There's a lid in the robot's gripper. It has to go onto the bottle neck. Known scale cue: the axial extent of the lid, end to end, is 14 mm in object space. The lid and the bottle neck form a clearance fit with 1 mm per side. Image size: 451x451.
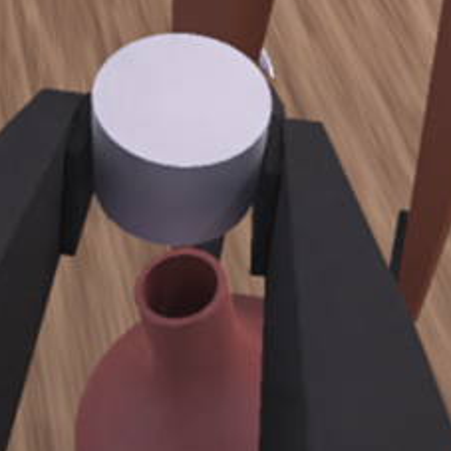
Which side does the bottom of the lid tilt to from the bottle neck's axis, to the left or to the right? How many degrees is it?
Left, 12°
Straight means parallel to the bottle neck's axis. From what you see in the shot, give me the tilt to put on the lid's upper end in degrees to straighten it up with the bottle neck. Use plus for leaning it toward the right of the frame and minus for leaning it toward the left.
-12°
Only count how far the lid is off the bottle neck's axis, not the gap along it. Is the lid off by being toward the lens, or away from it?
Toward the lens, 5.3 mm.
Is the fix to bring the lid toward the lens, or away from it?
Away from the lens, 5.3 mm.
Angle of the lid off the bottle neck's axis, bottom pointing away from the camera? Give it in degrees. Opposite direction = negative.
5
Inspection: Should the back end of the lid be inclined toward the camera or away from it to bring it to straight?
The back end should be inclined 5° away from the camera.
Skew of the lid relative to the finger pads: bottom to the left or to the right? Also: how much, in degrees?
0°
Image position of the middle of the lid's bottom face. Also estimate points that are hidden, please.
(175, 179)
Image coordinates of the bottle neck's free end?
(180, 285)
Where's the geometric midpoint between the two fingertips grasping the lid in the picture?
(179, 152)
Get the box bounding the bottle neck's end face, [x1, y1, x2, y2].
[133, 247, 226, 326]
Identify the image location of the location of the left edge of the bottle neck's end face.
(134, 298)
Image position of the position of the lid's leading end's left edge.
(93, 191)
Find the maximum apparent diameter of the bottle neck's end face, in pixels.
95 px
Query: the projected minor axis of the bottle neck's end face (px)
76 px
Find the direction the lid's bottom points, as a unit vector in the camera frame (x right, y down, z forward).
[-0.15, 0.65, 0.74]
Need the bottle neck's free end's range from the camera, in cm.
15.1 cm
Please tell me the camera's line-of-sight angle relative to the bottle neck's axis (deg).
36°
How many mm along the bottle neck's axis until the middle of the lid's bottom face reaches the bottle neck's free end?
27.4 mm
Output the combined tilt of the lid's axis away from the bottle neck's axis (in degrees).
13°
